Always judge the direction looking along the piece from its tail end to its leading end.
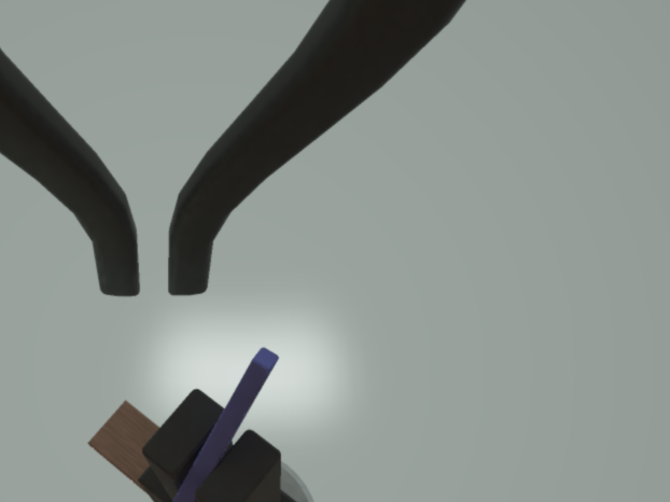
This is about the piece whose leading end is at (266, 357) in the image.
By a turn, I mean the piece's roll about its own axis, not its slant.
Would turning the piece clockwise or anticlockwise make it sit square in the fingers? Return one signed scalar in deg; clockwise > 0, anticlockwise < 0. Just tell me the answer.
-12
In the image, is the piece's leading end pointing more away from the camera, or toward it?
toward
